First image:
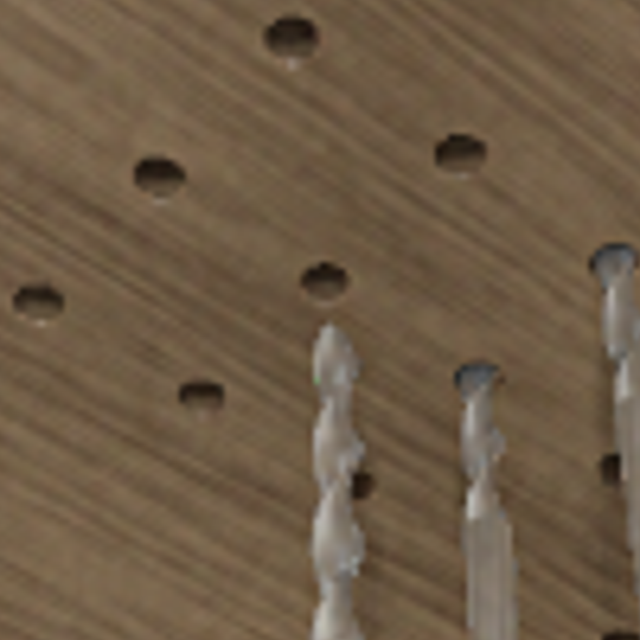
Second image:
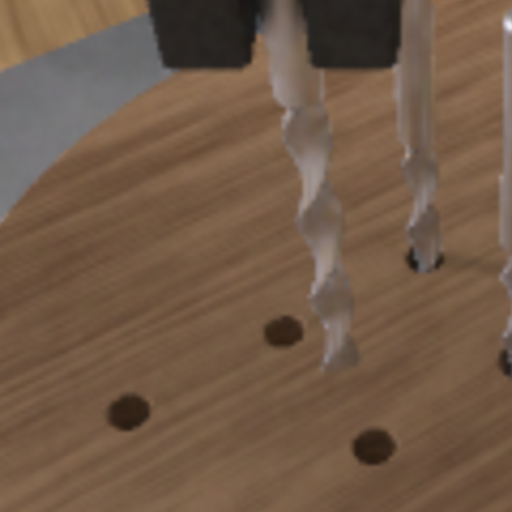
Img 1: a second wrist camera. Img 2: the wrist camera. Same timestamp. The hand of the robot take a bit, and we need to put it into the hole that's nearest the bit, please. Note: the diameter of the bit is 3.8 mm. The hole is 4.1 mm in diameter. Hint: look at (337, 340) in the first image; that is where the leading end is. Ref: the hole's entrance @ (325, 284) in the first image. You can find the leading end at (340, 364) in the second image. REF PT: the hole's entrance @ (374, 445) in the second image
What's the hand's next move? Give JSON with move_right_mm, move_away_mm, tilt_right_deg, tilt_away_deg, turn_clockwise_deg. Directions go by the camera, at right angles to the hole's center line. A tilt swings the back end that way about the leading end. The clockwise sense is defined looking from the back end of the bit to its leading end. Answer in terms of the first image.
{"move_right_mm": -1.1, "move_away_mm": 2.9, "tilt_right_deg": -1, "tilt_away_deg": 1, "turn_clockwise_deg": 0}

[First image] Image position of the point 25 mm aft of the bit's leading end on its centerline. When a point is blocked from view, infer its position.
(338, 575)

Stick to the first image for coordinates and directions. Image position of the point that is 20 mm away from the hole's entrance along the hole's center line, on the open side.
(320, 452)

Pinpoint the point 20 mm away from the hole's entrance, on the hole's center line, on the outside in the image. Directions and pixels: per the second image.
(359, 313)

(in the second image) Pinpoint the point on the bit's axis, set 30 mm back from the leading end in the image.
(303, 116)

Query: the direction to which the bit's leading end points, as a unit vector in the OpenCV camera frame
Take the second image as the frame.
[0.00, 0.67, 0.74]

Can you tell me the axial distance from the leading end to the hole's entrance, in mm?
10 mm

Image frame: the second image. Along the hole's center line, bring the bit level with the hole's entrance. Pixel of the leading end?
(349, 429)

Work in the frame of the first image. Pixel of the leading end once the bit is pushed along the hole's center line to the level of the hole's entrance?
(339, 257)

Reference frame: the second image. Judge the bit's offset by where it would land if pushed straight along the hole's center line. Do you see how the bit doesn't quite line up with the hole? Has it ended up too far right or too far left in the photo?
It's ended up too far left.

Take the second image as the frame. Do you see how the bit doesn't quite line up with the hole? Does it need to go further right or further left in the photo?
It needs to go further right.

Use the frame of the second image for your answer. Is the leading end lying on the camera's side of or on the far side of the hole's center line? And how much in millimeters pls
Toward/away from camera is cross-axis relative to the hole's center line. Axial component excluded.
far side, 2 mm

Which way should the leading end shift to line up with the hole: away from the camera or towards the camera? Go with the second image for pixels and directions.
towards
